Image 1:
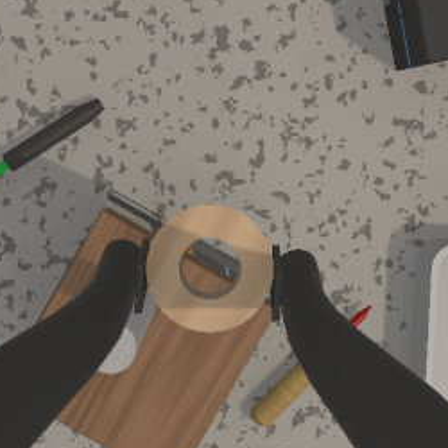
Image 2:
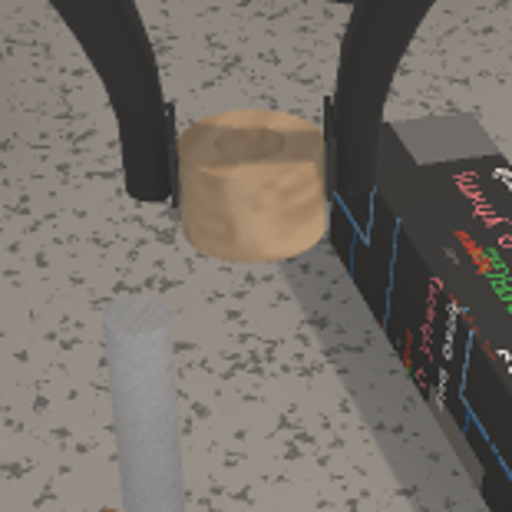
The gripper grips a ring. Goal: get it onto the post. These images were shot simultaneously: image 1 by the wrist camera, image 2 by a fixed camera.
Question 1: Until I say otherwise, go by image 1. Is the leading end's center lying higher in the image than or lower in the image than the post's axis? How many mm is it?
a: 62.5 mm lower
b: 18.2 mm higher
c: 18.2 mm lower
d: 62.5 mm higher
b

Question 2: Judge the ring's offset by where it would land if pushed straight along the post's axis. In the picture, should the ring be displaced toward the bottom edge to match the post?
Yes

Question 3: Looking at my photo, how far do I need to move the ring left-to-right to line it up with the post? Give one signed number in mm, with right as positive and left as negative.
-21.5 mm

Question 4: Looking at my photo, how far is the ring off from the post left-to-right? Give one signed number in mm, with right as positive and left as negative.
+21.5 mm
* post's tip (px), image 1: [110, 347]
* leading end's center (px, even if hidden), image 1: [210, 264]
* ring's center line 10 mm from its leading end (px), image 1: [210, 266]
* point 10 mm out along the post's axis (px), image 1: [104, 357]
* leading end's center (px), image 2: [254, 227]
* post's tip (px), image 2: [136, 314]
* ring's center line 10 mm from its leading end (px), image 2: [252, 174]
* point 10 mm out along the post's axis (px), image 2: [131, 263]
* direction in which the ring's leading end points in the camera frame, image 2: [0.01, 0.76, 0.65]
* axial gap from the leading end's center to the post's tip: 3.2 mm
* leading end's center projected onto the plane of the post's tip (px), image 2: [254, 243]
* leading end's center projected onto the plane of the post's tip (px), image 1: [210, 262]

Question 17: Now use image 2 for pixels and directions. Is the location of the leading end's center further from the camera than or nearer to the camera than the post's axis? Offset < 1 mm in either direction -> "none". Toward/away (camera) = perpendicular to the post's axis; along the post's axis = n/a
further

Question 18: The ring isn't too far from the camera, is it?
Yes, it is.
